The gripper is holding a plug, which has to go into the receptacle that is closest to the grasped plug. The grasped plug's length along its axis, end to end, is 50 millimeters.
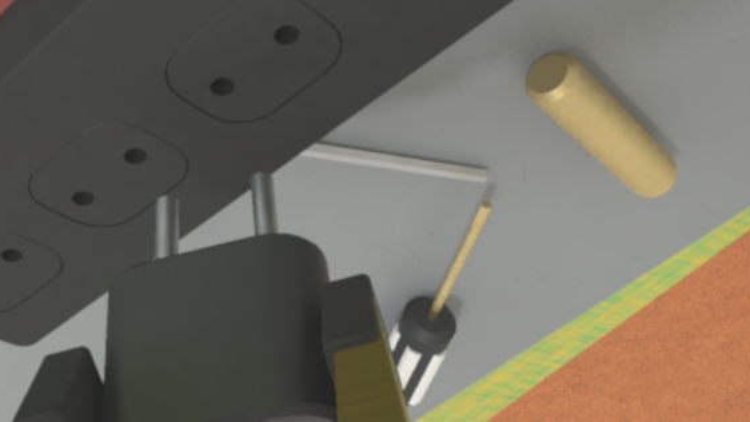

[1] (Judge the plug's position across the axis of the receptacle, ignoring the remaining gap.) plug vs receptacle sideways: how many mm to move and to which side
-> 10.6 mm, right
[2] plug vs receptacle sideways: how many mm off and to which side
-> 10.6 mm, left
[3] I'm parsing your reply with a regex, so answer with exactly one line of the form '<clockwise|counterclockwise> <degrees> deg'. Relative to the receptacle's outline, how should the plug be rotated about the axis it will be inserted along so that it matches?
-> counterclockwise 28.4 deg
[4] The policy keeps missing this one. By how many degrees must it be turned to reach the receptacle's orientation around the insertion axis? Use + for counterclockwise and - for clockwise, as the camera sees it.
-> 28.4°
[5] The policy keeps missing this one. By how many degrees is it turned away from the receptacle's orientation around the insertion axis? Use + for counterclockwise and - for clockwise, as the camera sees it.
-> -28.4°
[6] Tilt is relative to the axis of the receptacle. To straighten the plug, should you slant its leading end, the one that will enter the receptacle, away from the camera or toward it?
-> away
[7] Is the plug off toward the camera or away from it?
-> away
